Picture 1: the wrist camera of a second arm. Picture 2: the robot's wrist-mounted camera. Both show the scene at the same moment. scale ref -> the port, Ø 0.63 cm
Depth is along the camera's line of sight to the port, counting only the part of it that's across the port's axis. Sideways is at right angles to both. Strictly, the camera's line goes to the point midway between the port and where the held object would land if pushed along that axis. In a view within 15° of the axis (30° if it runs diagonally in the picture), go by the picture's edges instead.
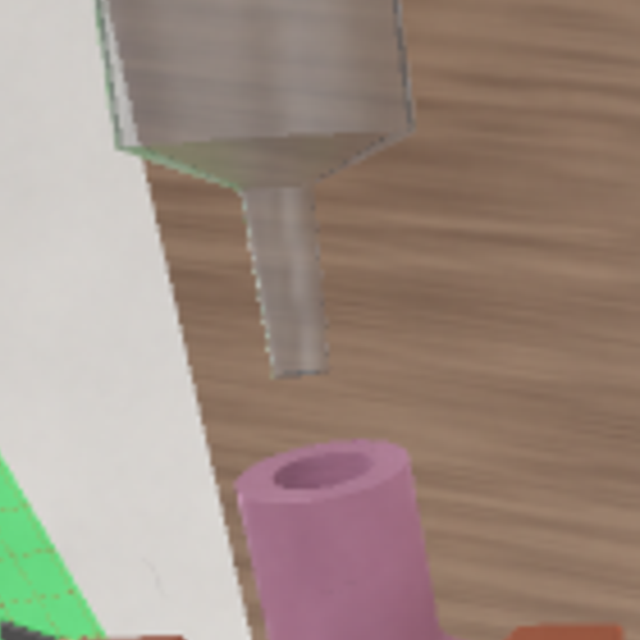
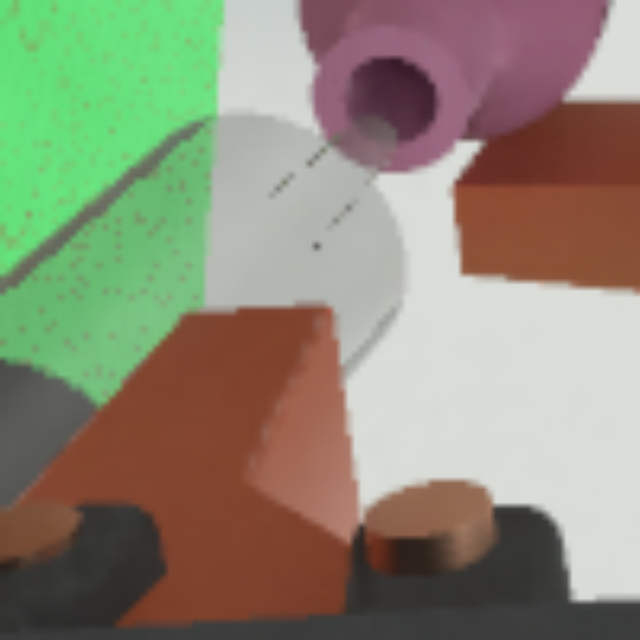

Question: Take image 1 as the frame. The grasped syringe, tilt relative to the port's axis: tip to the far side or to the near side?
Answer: Near side

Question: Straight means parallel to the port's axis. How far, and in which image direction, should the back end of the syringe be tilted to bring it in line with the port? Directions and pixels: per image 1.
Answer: 3.3° to the left
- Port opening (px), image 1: (323, 470)
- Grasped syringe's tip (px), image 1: (301, 373)
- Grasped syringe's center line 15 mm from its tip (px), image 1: (270, 139)
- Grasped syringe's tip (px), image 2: (373, 139)
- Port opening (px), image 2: (390, 100)
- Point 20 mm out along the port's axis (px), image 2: (318, 224)
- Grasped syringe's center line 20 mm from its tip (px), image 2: (225, 288)
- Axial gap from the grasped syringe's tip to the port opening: 7 mm
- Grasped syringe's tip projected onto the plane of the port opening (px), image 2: (396, 99)
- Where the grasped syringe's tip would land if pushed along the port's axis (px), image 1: (321, 472)
